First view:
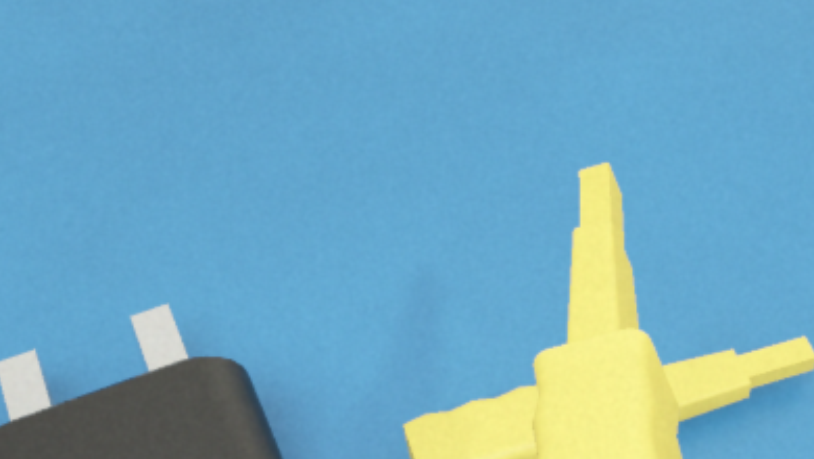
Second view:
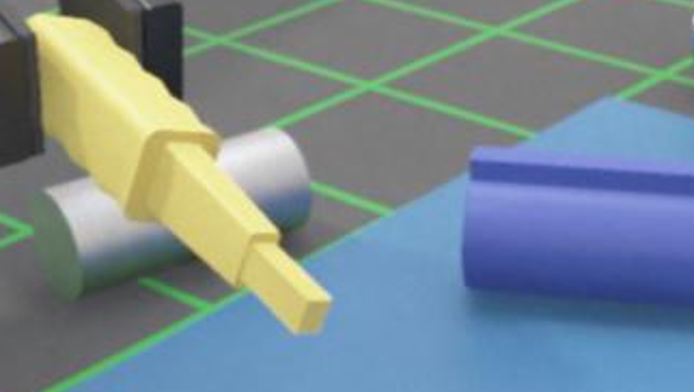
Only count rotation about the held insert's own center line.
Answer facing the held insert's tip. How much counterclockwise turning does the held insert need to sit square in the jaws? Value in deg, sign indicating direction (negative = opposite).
20

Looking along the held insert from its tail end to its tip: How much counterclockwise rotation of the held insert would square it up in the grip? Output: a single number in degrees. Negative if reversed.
-20

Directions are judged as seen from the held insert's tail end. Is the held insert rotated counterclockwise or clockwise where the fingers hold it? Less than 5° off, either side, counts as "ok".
Counterclockwise
